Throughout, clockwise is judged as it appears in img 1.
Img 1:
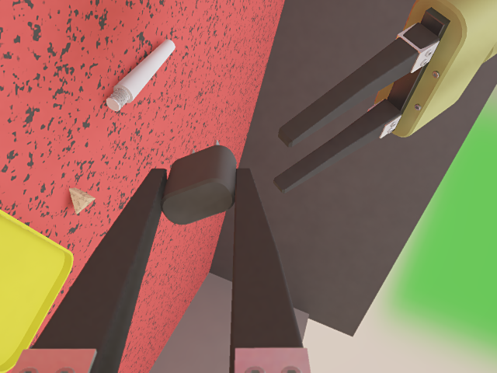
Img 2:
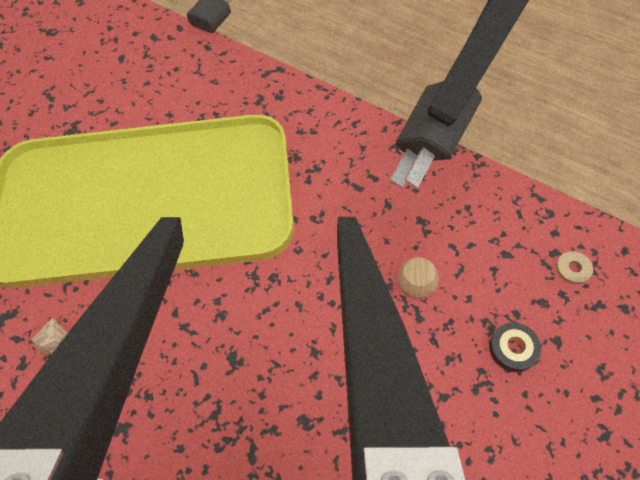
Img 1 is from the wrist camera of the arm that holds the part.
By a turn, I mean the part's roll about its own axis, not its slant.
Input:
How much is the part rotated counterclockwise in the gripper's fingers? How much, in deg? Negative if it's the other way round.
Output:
23
